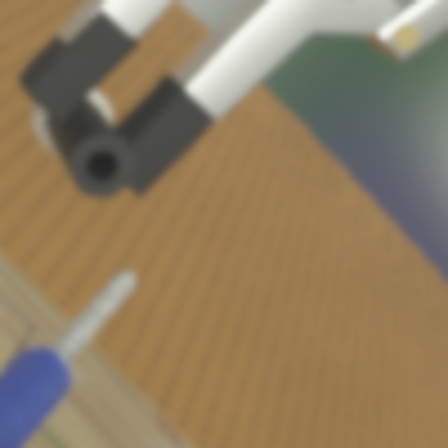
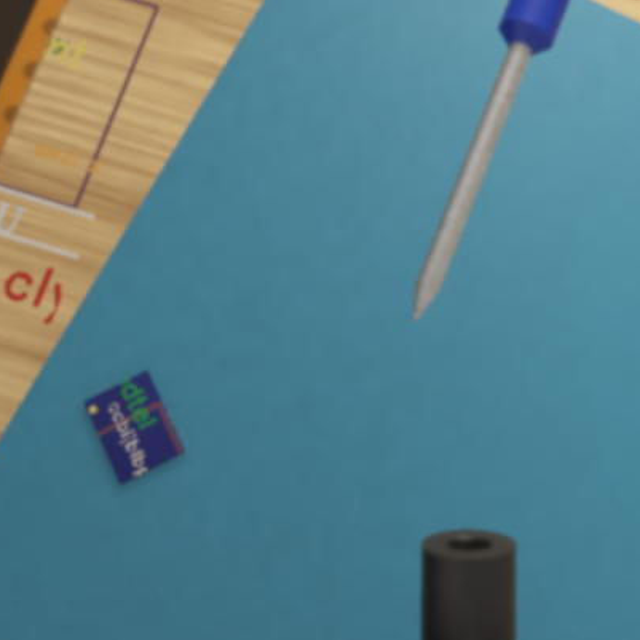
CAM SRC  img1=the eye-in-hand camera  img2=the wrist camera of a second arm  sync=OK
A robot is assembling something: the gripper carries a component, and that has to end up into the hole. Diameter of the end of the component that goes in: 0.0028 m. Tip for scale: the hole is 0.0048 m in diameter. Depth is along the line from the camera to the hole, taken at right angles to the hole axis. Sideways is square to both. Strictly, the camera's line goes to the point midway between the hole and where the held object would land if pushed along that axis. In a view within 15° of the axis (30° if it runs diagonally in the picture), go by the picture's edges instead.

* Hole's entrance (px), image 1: (102, 166)
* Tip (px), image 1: (132, 273)
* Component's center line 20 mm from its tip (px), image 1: (89, 321)
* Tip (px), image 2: (414, 320)
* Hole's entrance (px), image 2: (468, 543)
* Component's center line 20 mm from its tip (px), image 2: (475, 164)
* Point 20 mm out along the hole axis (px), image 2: (469, 354)
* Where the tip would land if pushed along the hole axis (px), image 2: (413, 526)
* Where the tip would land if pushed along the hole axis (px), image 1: (103, 220)

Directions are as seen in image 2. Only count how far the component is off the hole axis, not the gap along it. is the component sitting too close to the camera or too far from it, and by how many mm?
too far from the camera, 6 mm

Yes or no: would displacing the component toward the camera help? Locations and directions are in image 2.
Yes

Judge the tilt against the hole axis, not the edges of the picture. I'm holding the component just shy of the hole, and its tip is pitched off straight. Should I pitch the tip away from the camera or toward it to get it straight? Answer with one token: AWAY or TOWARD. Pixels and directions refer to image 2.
AWAY

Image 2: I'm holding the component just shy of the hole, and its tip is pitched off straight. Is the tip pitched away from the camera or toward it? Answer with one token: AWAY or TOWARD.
TOWARD

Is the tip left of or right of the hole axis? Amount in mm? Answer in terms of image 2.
Left, 6 mm

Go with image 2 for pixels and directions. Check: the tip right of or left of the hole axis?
Left

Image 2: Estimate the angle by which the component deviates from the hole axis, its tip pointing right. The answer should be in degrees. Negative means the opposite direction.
-20.5

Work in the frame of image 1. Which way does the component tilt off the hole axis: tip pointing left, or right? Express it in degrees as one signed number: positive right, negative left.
22.2

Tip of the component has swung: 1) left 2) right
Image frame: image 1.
2
